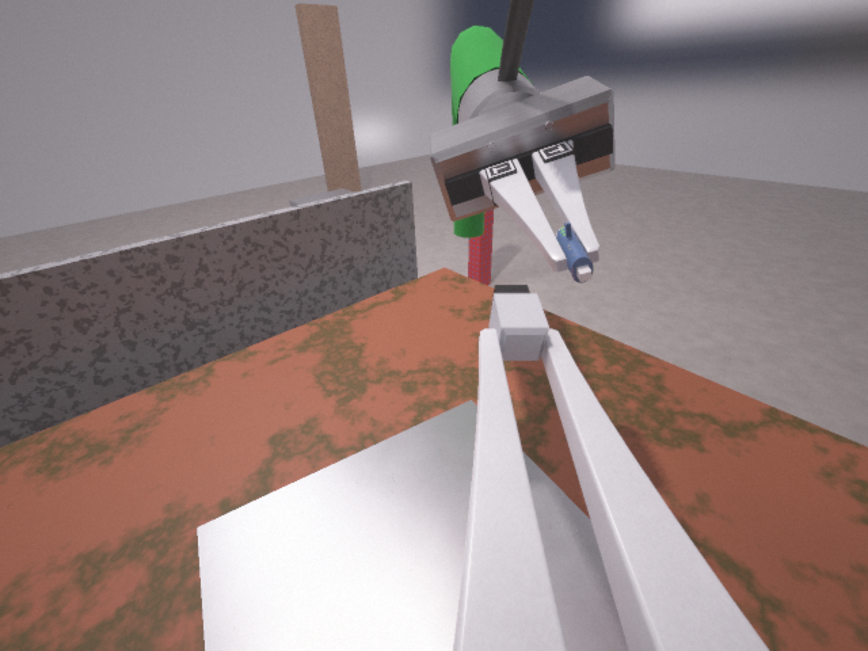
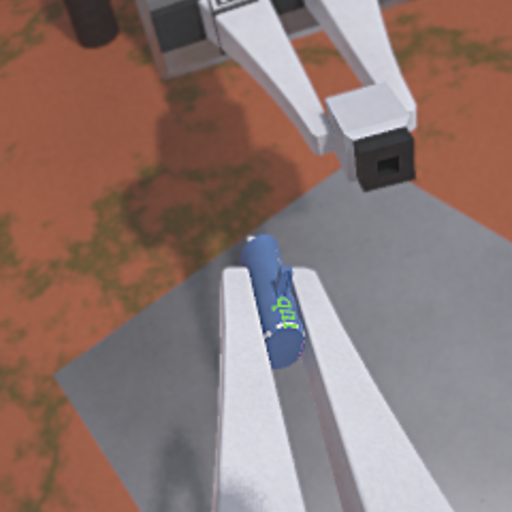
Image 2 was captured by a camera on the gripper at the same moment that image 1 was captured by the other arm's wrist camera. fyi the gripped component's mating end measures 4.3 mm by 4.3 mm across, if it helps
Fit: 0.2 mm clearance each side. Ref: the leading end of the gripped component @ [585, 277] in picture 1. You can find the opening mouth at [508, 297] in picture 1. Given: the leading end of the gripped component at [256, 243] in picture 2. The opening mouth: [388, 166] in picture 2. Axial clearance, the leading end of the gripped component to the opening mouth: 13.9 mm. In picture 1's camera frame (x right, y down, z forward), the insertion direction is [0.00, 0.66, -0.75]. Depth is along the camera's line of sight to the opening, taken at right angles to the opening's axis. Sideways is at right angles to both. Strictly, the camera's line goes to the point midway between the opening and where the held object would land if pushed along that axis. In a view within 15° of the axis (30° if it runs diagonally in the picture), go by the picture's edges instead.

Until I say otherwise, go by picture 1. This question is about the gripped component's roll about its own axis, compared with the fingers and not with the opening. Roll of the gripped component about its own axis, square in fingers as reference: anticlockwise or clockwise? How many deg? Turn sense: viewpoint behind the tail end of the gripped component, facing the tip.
Can't tell exactly from this view: probably between 17° clockwise and 11° anticlockwise. A closer look or another angle would help.
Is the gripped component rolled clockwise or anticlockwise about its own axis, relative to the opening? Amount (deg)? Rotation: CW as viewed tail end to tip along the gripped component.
Unclear from this view: somewhere between 30° clockwise and 2° clockwise. A closer look or another angle would help.
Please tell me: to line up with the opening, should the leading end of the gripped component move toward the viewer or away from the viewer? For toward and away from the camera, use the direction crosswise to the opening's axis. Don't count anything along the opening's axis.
toward
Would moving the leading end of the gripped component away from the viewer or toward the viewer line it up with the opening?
toward
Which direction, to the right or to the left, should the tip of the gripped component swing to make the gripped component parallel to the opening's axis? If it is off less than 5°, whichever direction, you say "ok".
ok
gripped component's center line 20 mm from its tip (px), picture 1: [571, 250]
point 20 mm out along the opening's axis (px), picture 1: [500, 266]
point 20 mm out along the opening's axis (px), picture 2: [421, 221]
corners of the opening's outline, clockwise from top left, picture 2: [377, 161], [398, 155], [399, 172], [378, 177]
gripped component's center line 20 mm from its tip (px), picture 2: [273, 309]
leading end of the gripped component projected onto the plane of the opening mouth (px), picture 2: [246, 205]
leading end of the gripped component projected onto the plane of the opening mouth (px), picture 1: [598, 299]
